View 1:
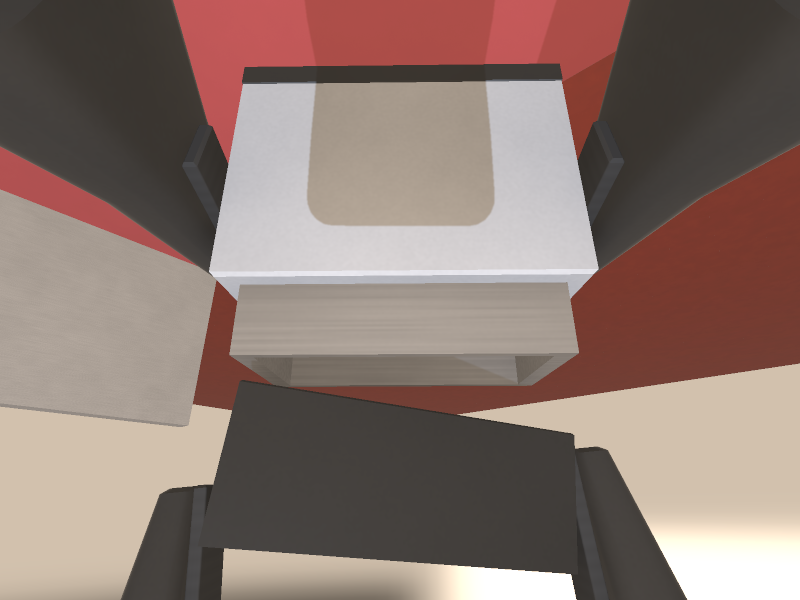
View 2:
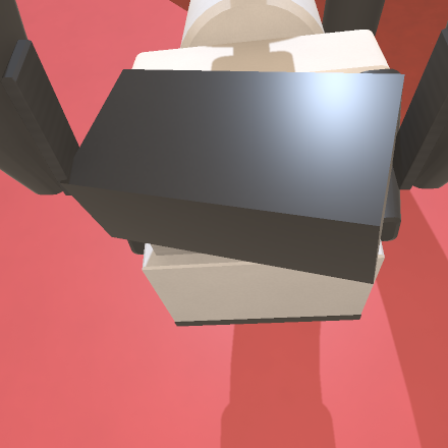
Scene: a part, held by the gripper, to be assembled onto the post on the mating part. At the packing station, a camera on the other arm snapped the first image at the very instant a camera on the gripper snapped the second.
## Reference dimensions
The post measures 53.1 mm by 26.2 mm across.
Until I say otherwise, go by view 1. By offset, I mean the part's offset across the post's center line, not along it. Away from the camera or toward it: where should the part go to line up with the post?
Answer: Toward it

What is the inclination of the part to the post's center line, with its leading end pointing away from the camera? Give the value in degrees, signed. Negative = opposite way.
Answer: -1

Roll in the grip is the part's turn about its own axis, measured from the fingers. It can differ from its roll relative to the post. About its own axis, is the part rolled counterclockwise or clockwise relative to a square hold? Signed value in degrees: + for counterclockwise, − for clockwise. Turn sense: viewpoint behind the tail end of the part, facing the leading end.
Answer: -17

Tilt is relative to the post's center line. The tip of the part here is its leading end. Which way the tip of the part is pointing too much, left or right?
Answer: It points too much to the right.

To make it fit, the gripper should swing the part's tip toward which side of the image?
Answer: Left

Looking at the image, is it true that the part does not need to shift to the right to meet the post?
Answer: No

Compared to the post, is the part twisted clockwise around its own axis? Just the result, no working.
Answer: Yes
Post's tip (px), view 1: (403, 372)
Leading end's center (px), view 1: (396, 415)
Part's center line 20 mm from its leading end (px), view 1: (382, 529)
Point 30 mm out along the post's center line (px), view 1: (405, 566)
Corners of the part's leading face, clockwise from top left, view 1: (240, 379), (574, 433), (491, 437), (247, 399)
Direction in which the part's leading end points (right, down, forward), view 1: [0.12, -0.93, 0.36]
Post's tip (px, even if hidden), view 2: (254, 180)
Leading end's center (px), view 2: (247, 197)
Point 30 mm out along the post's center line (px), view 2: (245, 82)
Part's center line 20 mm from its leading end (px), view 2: (226, 137)
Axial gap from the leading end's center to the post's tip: 6.3 mm
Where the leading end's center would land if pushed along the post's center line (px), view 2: (249, 212)
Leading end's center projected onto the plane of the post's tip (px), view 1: (396, 382)
